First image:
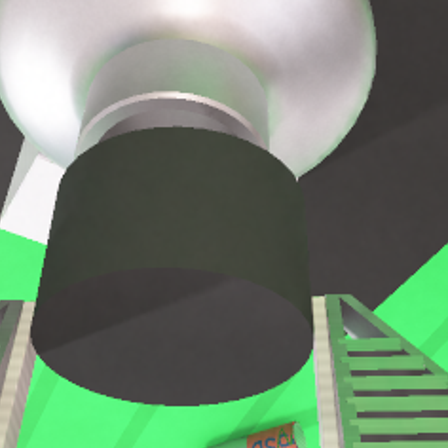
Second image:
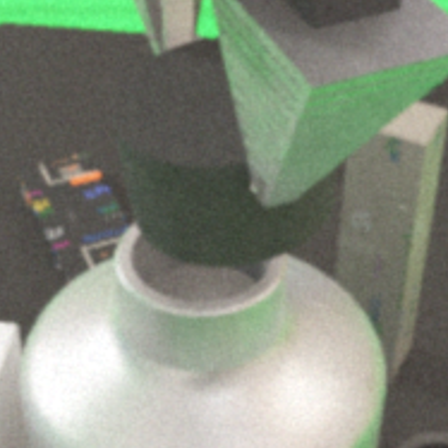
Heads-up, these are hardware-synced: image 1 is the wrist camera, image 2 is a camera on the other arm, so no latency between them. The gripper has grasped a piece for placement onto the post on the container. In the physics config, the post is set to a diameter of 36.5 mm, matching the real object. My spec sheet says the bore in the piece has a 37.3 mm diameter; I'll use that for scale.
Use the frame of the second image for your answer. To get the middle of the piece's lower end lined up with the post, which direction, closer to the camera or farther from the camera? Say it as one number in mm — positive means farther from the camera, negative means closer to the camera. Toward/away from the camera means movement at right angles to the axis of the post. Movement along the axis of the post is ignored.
0
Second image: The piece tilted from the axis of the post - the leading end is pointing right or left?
right
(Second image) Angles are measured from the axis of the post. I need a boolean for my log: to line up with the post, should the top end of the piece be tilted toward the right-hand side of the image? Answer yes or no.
yes
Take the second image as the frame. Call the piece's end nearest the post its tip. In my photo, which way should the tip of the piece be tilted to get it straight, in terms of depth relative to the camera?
Toward the camera
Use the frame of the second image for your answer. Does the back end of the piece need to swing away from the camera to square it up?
Yes
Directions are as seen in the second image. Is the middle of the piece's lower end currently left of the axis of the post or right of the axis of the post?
right
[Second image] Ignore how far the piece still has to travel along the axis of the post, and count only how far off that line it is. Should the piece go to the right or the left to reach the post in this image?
The left
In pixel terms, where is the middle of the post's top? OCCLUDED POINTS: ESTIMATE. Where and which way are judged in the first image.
(172, 171)
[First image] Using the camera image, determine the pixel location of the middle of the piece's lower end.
(181, 208)
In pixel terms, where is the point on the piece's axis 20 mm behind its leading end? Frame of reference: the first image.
(174, 315)
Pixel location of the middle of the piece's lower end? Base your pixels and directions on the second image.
(233, 197)
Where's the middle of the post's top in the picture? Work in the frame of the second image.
(201, 253)
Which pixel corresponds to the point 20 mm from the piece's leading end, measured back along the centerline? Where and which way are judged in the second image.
(222, 117)
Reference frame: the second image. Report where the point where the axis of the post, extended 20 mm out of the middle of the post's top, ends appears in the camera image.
(200, 178)
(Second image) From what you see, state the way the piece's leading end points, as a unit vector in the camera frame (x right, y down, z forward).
[0.13, 0.71, 0.69]
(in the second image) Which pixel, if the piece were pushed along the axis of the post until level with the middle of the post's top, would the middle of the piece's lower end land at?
(232, 255)
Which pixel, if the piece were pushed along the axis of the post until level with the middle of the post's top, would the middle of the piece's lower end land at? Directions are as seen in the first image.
(186, 147)
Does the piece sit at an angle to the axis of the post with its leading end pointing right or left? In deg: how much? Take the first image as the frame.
left, 1°
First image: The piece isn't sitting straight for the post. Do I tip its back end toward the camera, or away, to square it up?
Toward
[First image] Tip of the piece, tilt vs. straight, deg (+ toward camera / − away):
7°
